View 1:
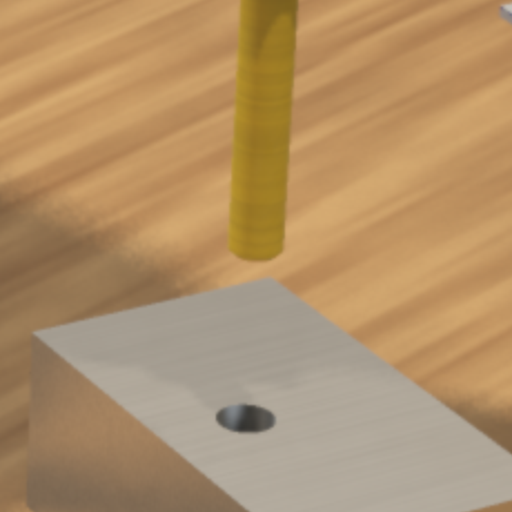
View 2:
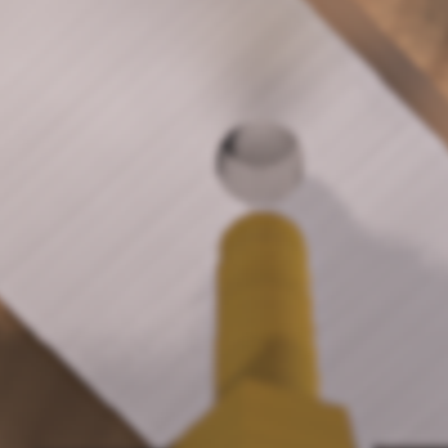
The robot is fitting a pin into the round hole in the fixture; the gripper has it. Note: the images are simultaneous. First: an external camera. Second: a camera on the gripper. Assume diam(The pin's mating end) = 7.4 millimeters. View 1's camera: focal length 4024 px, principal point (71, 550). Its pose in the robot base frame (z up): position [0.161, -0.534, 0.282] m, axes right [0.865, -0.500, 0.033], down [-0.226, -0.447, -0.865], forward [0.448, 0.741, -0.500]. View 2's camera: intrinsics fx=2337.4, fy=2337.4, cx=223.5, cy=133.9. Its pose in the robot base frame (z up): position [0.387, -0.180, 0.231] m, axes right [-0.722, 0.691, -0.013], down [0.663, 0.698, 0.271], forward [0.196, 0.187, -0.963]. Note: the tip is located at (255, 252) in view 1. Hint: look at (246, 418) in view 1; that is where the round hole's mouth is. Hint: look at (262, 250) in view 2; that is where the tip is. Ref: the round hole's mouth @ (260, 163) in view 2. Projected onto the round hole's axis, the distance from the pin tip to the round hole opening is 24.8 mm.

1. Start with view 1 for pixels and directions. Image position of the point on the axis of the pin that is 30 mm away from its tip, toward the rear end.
(267, 39)

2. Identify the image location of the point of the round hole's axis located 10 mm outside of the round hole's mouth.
(250, 352)

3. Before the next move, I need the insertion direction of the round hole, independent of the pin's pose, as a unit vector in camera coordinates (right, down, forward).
[-0.03, 0.87, 0.50]

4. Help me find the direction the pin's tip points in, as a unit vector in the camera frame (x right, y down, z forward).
[-0.03, 0.87, 0.50]

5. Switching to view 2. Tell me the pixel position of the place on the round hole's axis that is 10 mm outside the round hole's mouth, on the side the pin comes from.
(260, 196)

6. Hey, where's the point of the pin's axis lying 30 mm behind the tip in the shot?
(266, 390)

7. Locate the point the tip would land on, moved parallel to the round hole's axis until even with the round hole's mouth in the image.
(261, 163)

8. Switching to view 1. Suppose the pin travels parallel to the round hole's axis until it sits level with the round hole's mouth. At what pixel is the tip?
(245, 418)
